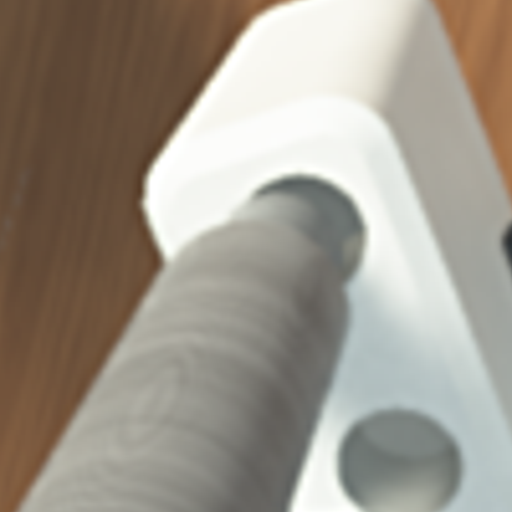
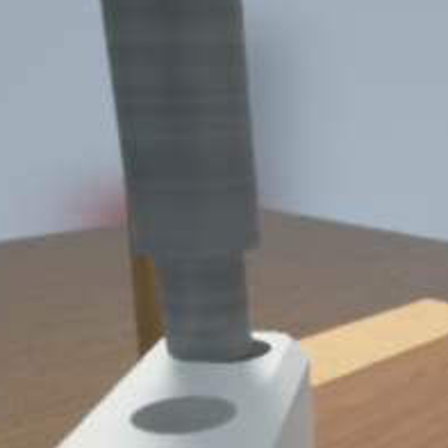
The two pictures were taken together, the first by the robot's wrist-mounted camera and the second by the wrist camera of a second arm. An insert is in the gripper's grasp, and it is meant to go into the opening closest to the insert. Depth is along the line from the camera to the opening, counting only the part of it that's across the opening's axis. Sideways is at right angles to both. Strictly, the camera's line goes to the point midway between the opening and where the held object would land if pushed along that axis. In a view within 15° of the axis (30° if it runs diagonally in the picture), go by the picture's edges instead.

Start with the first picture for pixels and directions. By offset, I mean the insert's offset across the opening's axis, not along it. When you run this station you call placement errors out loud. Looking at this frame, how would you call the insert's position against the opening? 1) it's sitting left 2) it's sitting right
1

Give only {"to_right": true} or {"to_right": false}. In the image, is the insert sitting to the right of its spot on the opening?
{"to_right": false}

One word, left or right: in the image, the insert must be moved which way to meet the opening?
right

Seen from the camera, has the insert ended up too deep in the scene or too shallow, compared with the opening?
Too deep
